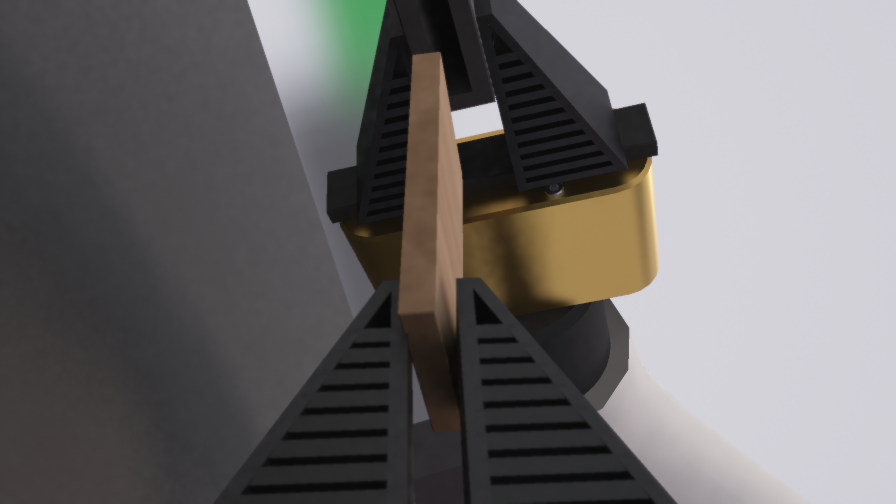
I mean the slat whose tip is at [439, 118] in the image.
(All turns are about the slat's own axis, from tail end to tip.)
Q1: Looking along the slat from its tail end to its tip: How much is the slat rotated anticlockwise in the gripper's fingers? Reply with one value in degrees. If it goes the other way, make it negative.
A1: 8
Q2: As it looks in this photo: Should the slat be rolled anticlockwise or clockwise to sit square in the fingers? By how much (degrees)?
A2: clockwise, 8 deg
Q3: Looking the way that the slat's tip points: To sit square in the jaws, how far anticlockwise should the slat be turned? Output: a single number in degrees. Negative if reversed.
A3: -8
